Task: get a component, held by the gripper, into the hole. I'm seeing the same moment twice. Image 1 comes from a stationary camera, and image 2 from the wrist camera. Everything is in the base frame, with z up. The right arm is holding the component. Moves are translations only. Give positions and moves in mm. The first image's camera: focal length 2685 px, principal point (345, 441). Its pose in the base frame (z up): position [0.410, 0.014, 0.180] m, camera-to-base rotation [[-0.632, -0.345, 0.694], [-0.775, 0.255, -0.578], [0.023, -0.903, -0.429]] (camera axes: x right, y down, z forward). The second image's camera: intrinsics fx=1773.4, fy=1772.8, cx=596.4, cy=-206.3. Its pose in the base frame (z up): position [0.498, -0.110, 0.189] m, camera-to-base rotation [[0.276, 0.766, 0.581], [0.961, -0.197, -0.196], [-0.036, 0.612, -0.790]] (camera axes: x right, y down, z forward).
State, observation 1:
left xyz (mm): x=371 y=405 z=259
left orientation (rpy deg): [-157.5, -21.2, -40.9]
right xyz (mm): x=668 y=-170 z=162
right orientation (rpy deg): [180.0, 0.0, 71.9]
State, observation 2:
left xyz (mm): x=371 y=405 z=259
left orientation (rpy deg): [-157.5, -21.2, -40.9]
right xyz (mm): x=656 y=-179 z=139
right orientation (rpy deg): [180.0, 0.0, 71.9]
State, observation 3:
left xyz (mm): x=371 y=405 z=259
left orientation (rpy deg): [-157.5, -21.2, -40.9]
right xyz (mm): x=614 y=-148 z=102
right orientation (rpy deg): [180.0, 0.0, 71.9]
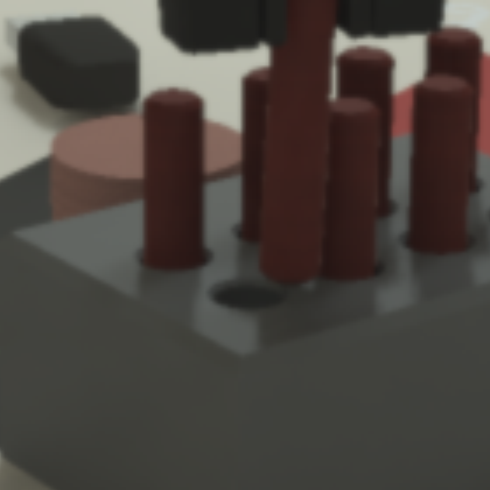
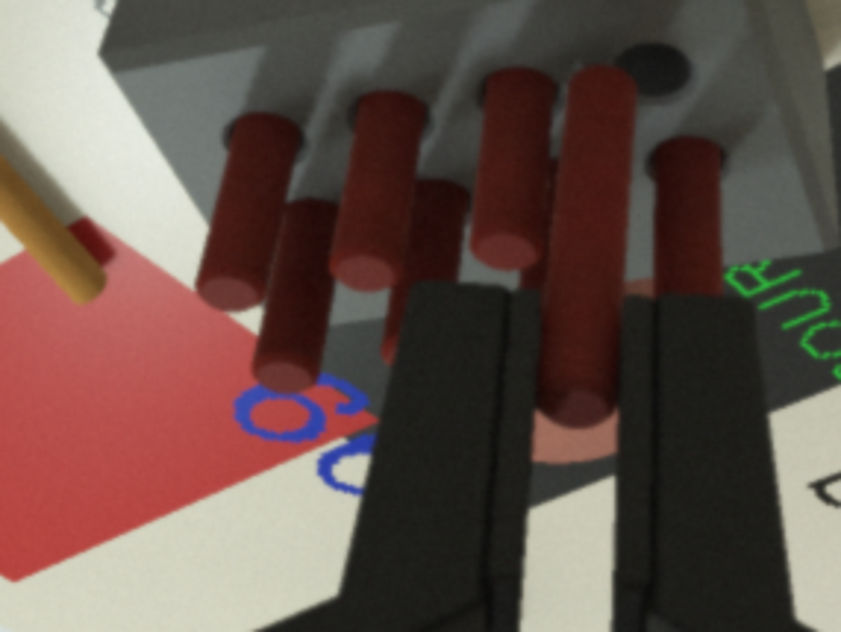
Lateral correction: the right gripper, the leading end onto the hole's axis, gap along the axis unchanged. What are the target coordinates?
x=615 y=-144 z=102
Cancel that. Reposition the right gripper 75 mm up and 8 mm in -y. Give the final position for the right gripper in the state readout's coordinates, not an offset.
x=614 y=-156 z=177
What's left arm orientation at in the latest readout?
[-157.5, -21.2, -40.9]
